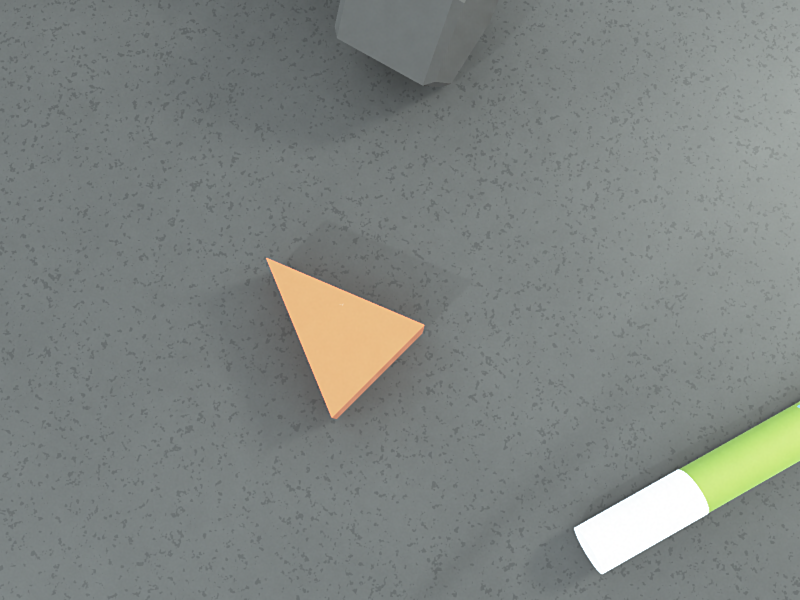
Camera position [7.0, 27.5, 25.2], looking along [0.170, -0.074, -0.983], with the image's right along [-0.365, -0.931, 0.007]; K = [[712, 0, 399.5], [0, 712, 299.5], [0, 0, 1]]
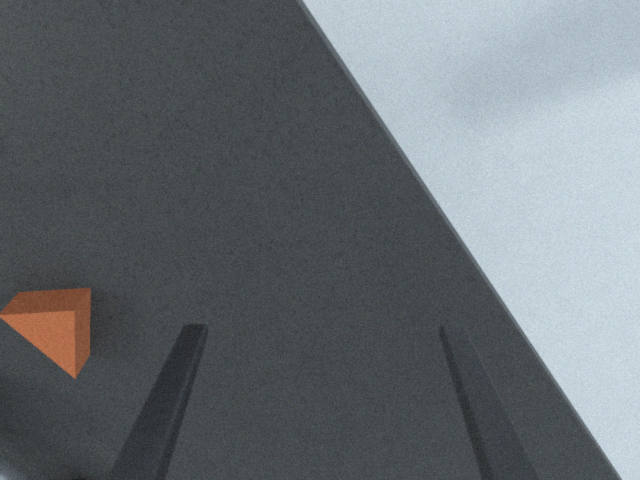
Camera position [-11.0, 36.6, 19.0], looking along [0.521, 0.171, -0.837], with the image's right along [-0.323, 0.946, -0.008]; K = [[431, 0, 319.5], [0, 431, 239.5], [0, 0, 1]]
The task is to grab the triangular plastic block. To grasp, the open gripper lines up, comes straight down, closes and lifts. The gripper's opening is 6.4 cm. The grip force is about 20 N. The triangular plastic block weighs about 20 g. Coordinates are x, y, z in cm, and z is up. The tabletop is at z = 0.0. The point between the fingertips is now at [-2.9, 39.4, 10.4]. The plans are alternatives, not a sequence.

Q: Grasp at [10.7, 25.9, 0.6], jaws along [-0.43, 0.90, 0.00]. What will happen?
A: A finger hits the triangular plastic block on the way in.

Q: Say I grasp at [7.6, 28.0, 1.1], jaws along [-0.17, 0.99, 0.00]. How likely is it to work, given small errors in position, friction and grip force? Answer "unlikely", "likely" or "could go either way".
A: unlikely

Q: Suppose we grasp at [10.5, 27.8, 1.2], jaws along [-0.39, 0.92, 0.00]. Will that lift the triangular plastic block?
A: Yes.

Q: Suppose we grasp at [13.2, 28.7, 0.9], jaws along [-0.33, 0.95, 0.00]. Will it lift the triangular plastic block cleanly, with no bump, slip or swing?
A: Yes

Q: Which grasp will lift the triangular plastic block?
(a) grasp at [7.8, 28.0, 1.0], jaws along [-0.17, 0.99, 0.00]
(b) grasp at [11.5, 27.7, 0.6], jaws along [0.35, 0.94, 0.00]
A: (b)
